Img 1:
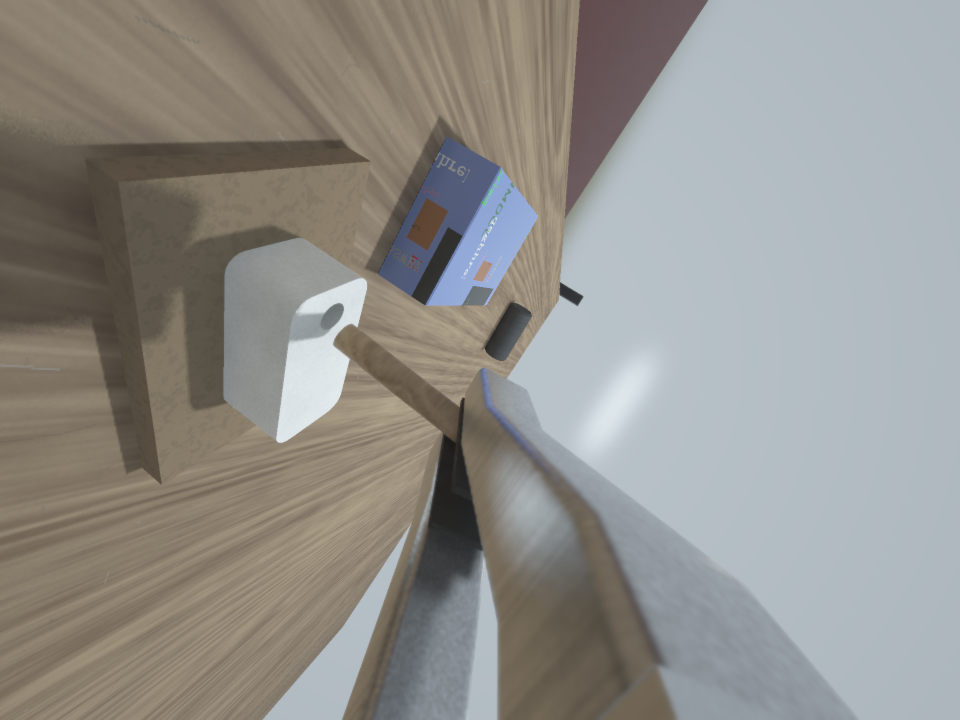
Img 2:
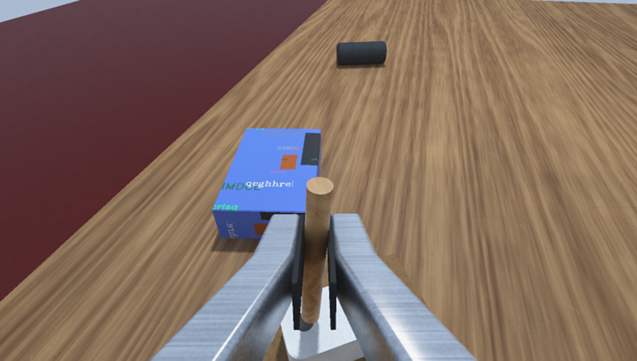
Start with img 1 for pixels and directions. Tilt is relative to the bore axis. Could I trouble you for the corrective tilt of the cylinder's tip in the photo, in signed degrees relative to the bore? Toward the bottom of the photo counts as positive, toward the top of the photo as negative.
+3°
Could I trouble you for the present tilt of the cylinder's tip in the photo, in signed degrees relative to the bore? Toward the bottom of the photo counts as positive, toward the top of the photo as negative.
-3°
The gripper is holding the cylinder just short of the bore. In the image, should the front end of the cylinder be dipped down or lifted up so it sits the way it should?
down
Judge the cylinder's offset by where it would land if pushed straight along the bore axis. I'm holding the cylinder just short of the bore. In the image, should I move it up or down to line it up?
up
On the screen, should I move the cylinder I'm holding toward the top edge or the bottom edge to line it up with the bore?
top
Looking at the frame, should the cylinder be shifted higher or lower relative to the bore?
Higher
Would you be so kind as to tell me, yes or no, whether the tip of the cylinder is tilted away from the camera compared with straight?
No
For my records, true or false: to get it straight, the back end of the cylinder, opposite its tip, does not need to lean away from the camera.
True
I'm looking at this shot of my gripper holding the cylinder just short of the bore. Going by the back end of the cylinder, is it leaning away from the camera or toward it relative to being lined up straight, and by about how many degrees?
Away from the camera, 4°
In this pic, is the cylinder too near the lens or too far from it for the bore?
Too far
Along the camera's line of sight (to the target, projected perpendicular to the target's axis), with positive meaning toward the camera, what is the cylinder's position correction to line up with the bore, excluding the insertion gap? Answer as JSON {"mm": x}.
{"mm": 1.7}
